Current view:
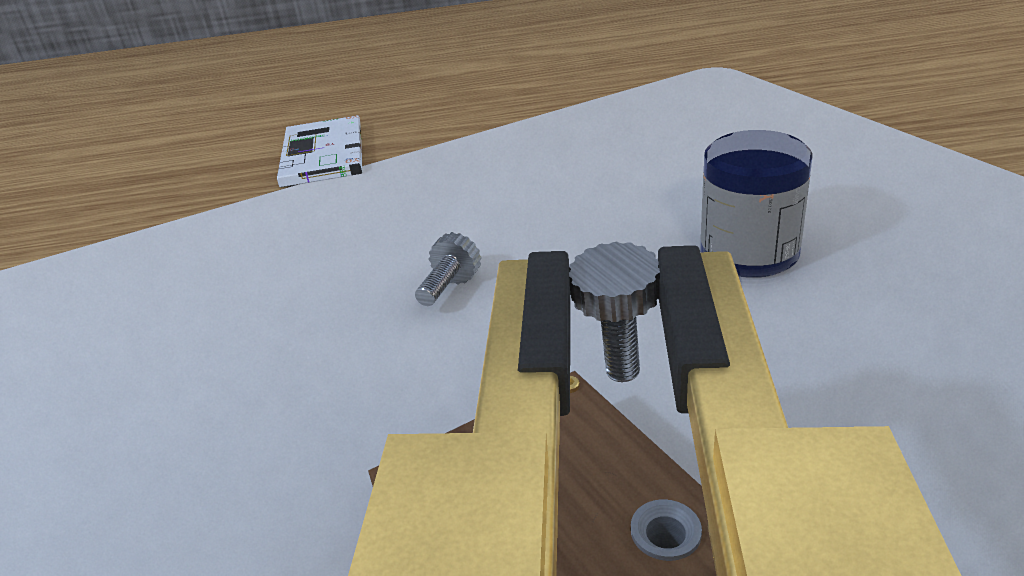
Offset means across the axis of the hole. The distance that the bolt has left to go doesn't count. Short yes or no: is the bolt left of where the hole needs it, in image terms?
Yes

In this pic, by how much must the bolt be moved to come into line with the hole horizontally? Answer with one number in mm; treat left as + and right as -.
-9.3 mm

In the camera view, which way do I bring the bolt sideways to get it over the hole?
To the right

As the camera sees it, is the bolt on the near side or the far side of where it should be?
the far side

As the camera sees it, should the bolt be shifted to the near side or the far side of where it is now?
the near side

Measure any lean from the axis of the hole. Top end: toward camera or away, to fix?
away

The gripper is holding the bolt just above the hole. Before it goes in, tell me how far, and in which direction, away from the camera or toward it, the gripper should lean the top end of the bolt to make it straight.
4 degrees, away from the camera

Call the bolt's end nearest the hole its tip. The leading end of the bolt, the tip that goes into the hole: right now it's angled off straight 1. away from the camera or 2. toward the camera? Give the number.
1

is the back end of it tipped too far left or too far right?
left

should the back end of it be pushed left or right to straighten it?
right
